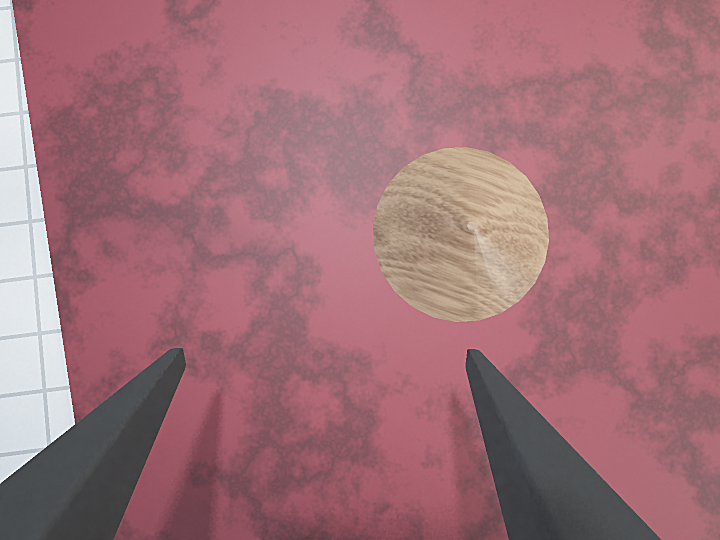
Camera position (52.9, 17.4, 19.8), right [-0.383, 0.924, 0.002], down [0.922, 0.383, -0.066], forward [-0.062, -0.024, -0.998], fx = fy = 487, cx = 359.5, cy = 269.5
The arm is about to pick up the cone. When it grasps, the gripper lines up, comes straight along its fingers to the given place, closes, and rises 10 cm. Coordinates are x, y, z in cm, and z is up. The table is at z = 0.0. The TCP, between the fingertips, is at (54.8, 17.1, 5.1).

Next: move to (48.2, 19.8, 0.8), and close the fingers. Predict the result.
It slips out of the fingers as they lift.

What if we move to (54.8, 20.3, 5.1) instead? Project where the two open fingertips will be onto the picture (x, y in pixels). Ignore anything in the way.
(285, 399) and (568, 400)

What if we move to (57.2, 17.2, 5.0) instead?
(158, 435) and (439, 436)

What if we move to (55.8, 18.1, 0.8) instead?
(237, 380) and (455, 381)
